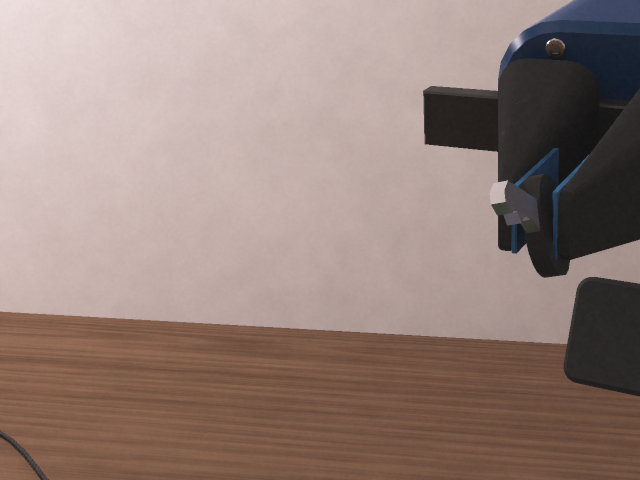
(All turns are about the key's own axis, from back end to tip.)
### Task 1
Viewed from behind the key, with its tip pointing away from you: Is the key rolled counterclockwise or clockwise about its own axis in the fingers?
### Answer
clockwise
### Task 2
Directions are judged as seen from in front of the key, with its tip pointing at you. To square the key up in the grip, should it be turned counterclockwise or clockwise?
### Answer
clockwise
